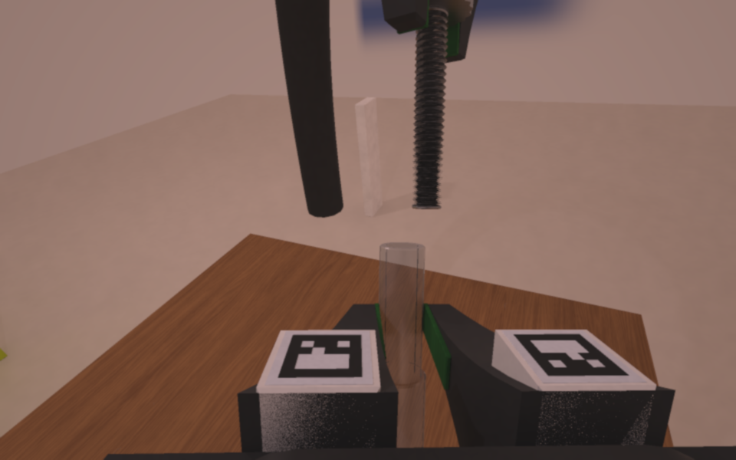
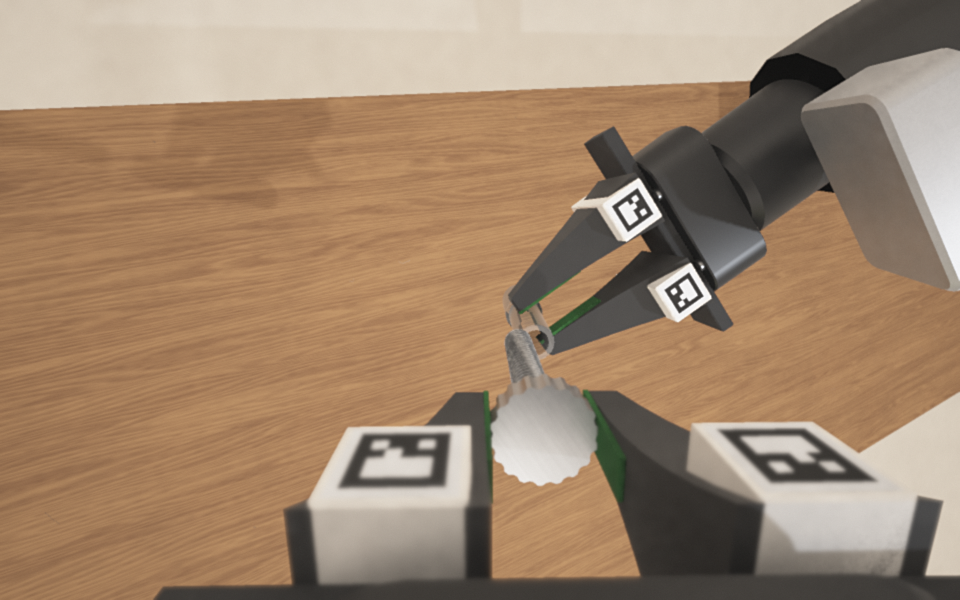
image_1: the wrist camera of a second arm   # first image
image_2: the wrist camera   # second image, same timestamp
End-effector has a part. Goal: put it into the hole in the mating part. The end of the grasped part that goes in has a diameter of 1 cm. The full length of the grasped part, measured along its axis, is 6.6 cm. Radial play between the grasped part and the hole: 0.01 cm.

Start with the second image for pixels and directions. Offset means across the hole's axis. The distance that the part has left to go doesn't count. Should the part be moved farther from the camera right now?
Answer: Yes

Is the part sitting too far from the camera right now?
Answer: No
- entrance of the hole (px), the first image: (402, 245)
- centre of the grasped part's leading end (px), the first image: (426, 208)
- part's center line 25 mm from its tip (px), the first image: (428, 129)
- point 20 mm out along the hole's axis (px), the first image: (403, 182)
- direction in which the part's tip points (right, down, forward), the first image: [-0.01, 0.99, 0.12]
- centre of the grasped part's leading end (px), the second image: (517, 341)
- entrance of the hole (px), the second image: (535, 342)
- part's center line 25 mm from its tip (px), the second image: (524, 367)
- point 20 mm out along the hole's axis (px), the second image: (542, 361)
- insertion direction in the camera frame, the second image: [-0.01, -0.23, 0.97]
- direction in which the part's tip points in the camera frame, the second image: [-0.01, -0.23, 0.97]
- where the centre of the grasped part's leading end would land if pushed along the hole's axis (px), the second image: (515, 332)
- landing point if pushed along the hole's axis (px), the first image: (425, 243)
